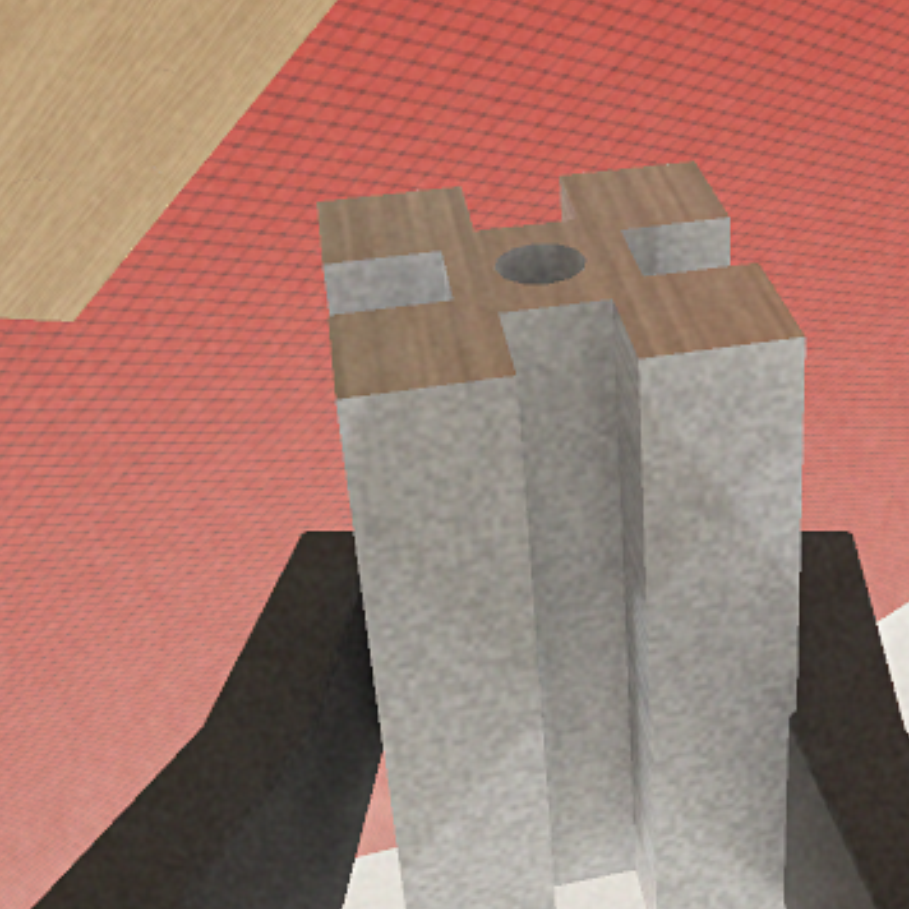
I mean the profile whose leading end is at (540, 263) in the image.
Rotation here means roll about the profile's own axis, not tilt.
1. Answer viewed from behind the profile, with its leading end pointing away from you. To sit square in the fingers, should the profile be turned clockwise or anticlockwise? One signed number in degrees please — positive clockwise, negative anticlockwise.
-14
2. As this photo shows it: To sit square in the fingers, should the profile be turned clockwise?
Yes
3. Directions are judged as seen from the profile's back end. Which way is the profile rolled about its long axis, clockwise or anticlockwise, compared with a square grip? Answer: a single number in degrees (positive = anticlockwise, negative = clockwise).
-14
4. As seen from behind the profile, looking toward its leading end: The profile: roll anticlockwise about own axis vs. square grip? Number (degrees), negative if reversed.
-14
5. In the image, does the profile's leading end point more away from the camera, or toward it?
Toward
